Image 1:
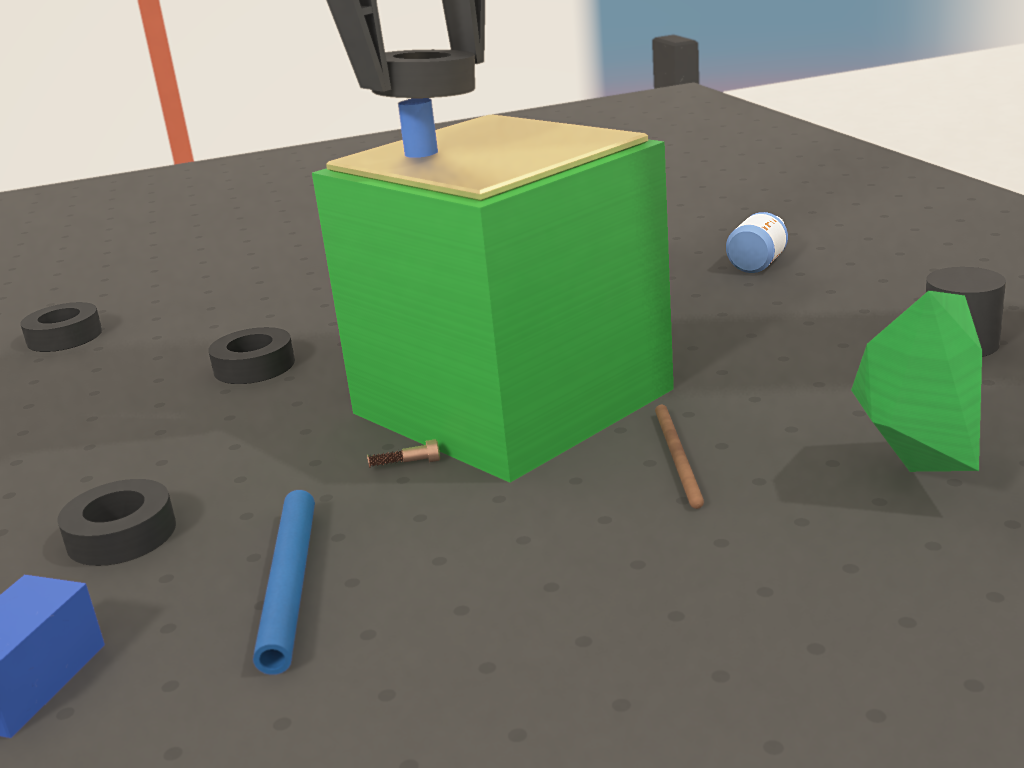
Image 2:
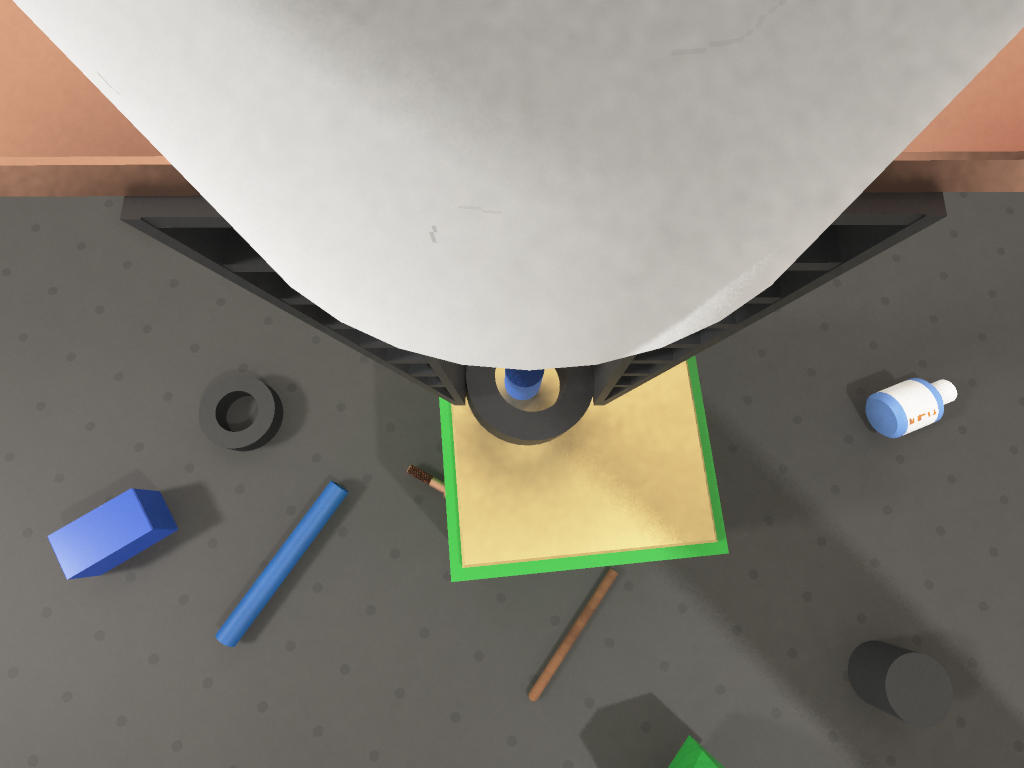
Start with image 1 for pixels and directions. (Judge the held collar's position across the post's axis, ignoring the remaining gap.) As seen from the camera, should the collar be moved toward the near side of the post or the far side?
far
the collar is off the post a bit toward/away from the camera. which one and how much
toward, 5.1 mm
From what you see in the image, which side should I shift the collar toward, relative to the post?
The left
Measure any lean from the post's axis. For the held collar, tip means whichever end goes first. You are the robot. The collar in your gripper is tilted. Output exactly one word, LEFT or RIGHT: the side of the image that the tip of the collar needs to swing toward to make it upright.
RIGHT
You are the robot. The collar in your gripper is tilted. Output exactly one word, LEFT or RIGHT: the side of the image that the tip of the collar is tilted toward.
LEFT
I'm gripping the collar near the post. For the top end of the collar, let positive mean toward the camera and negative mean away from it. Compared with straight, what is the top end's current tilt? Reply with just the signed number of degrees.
-2
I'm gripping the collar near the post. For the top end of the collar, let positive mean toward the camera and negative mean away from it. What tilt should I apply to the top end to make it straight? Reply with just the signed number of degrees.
2
